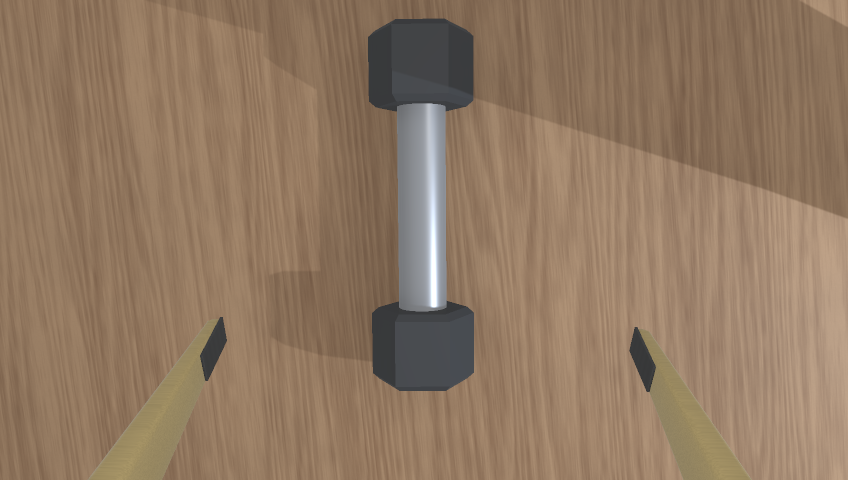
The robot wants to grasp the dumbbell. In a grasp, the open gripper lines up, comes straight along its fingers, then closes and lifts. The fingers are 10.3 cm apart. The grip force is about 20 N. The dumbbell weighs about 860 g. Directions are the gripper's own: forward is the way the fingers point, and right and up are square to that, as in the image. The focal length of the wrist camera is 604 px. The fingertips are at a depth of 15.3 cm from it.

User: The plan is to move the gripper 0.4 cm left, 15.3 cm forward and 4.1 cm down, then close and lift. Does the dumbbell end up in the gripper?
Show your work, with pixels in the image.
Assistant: Open fingertips: (321, 206) and (524, 211)
Their height above the table: 1.9 cm
Way in: clear.
The fingers overlap it by 1.9 cm from their tips.
Width at the pads: 2.3 cm
Once gripped, the pads press on it head-on.
Weight: about 860 g
Center of mass: (422, 208)
The pads can hold that.
Answer: Yes

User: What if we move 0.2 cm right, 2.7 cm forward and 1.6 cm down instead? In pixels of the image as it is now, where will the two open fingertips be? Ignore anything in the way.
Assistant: (266, 316) and (604, 324)

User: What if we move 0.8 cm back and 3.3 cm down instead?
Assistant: (234, 446) and (617, 456)

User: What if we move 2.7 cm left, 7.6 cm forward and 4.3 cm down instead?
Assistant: (231, 296) and (490, 302)

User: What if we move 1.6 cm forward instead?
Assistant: (242, 293) and (615, 302)
